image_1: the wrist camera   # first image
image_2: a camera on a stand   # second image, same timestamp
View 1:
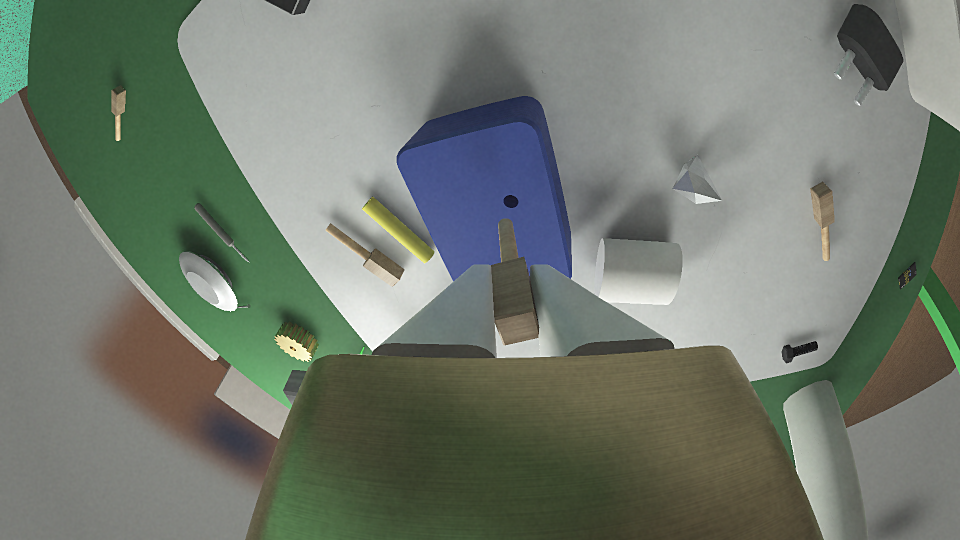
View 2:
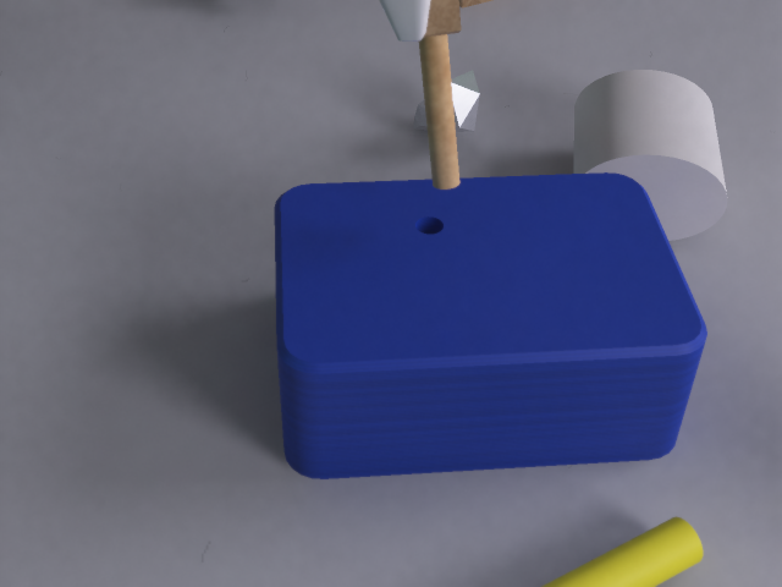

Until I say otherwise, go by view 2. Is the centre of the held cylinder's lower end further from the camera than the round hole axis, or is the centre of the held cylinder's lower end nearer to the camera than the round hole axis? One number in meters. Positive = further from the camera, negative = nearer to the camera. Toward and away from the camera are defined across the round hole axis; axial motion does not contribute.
-0.0010

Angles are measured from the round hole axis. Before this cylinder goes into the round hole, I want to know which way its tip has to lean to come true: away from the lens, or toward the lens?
Away from the lens

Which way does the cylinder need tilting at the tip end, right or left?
Left

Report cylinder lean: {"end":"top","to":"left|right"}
{"end":"top","to":"left"}

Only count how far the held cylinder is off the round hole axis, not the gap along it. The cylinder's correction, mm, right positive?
-2.8 mm

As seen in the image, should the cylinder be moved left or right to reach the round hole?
Left

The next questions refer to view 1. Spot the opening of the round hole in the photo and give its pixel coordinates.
(510, 201)

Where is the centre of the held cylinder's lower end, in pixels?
(505, 225)

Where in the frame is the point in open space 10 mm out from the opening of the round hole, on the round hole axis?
(507, 216)

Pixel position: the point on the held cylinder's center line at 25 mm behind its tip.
(510, 262)

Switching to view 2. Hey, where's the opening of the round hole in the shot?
(429, 225)

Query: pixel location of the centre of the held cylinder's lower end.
(446, 183)

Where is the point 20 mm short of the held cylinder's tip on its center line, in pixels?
(437, 85)

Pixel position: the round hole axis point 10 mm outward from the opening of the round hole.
(431, 185)

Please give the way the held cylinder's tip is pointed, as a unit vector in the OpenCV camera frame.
[0.11, 0.86, 0.49]

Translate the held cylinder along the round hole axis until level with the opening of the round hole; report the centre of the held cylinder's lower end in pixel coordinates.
(443, 229)

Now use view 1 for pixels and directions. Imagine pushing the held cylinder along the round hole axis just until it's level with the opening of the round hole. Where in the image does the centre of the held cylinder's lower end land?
(509, 207)
